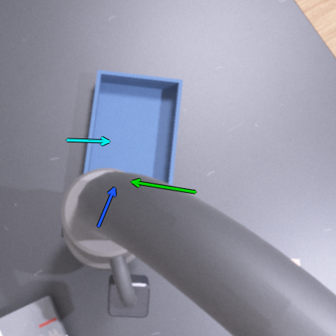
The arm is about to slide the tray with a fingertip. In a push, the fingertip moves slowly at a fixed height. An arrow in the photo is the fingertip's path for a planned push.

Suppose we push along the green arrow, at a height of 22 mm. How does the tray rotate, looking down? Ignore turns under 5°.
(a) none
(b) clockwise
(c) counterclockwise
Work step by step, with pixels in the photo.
The push goes from [194, 192] to [132, 182].
In the photo, it goes mostly left.
The center of mass is at [131, 143].
The push's line passes below the center of mass.
Pushing left, below the center of mass, turns it clockwise.
Answer: b
